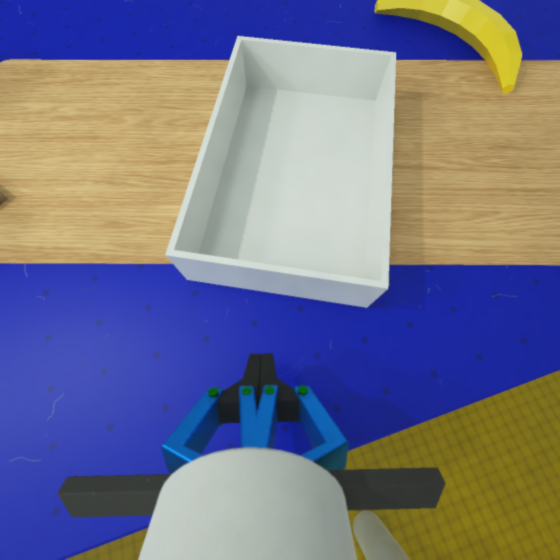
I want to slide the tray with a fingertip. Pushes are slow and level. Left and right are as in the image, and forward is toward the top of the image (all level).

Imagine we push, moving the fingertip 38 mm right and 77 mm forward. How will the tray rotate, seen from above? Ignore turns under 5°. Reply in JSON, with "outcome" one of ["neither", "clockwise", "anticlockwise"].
{"outcome": "anticlockwise"}
